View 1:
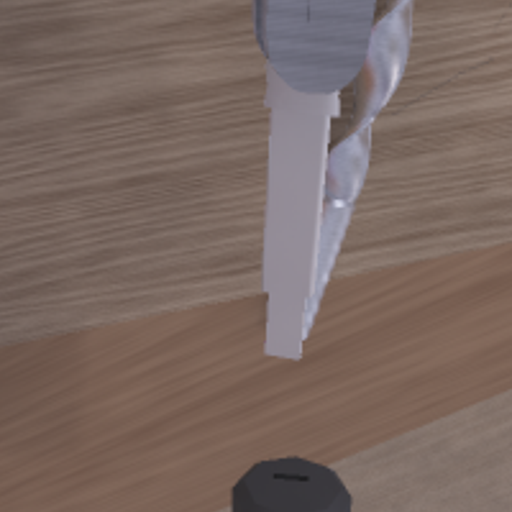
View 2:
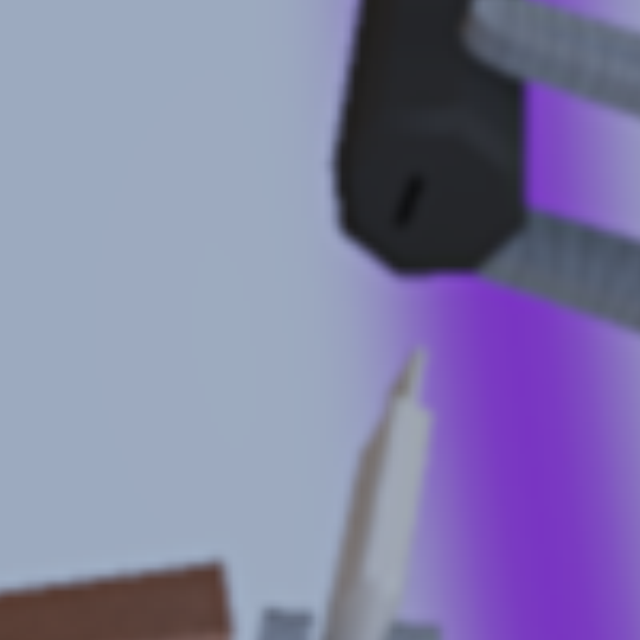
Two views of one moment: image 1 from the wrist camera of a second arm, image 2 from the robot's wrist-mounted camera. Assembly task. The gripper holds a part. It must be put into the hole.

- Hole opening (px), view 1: (290, 477)
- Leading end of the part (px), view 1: (282, 356)
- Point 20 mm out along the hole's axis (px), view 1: (298, 383)
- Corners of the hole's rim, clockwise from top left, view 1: (273, 473), (308, 476), (308, 481), (272, 478)
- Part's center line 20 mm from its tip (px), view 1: (292, 234)
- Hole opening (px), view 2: (408, 202)
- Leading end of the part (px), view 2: (407, 368)
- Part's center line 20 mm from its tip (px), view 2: (384, 493)
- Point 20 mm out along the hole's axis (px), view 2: (398, 303)
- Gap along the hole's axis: 26 mm
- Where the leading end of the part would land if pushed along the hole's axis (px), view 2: (419, 231)
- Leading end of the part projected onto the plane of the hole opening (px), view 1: (273, 483)

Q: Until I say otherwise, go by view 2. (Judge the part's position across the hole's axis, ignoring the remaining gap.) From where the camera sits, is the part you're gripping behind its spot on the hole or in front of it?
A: Behind

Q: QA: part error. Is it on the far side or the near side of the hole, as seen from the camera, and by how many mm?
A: Far side, 3 mm

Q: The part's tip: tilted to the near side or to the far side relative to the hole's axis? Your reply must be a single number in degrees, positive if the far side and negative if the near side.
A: 1

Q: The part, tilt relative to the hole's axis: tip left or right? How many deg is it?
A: 3 degrees right

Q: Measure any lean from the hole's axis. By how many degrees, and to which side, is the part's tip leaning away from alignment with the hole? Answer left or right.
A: 3 degrees, right

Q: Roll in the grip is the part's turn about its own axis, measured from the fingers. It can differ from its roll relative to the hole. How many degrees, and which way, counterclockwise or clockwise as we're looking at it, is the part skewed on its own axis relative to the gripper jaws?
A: 22 degrees clockwise

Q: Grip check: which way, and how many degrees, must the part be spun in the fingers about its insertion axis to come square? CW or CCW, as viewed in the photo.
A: CCW 22°

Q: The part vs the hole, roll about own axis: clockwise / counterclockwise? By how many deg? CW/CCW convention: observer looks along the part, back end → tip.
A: 9 degrees clockwise
